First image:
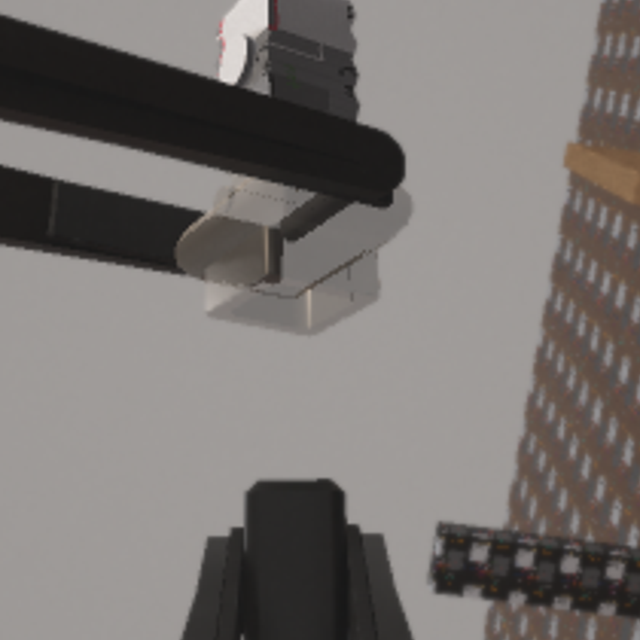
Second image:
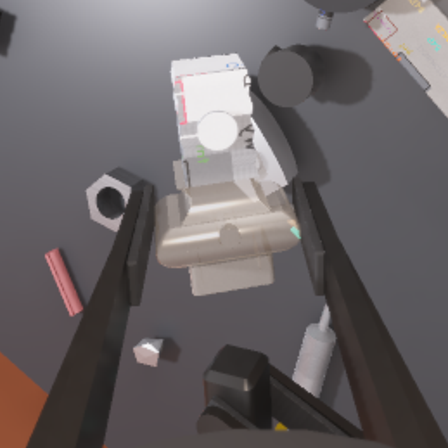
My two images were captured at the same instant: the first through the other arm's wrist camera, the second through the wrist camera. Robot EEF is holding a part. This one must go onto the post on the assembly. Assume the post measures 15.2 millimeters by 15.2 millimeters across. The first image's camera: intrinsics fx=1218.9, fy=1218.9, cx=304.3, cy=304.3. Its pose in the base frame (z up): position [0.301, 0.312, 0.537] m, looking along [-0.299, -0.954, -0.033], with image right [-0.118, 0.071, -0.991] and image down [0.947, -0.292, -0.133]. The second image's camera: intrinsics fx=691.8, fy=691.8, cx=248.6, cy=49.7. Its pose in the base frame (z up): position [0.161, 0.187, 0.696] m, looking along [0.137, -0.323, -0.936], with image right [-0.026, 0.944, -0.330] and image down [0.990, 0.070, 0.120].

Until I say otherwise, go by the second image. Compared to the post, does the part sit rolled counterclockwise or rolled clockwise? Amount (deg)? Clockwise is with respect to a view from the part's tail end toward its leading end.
counterclockwise, 32°
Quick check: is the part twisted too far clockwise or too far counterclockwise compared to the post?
counterclockwise
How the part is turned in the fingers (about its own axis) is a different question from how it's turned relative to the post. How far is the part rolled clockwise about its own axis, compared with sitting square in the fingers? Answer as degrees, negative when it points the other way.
-6
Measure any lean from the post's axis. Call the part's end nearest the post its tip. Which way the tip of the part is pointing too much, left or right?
It points too much to the right.
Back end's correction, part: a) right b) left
a
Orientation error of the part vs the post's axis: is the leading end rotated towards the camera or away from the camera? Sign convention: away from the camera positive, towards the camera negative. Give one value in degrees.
-1
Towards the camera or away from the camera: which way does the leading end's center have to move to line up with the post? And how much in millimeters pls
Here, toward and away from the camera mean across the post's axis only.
away, 0.1 mm
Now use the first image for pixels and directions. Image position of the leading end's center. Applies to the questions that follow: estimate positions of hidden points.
(291, 307)
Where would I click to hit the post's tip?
(294, 486)
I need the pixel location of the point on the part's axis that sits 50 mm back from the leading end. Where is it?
(285, 40)
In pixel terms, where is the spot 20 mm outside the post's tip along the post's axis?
(292, 360)
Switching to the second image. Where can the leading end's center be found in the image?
(229, 268)
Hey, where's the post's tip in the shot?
(236, 361)
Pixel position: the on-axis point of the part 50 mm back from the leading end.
(210, 88)
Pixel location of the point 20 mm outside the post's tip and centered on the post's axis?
(231, 297)
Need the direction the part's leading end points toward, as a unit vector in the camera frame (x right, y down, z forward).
[0.09, 0.97, 0.24]
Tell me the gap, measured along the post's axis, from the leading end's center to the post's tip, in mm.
28.7 mm
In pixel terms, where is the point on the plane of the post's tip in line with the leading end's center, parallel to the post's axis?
(235, 361)
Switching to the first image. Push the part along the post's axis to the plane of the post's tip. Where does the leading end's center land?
(293, 486)
